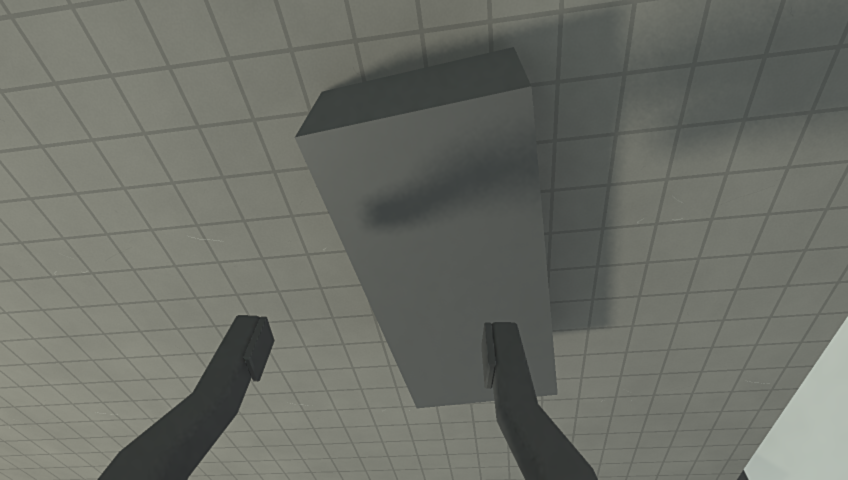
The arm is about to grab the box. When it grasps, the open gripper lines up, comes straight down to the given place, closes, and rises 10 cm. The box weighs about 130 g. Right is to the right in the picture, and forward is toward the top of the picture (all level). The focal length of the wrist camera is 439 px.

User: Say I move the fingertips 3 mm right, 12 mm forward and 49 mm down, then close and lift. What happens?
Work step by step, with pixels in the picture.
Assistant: Open fingertips: (311, 204) and (484, 208)
Their height above the table: 34 mm
Way in: a finger hits the box at (487, 206).
Answer: A finger hits the box on the way in.

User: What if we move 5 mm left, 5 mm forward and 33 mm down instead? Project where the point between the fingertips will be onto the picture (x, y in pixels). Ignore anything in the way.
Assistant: (371, 249)

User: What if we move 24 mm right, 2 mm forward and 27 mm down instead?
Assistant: (454, 268)

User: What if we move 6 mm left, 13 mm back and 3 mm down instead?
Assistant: (362, 349)

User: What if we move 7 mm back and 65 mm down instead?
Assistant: (395, 223)

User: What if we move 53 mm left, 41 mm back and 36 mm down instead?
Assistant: (269, 324)

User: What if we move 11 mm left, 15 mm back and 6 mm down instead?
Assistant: (349, 345)

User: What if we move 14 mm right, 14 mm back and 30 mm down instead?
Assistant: (424, 293)

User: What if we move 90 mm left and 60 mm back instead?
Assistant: (161, 423)
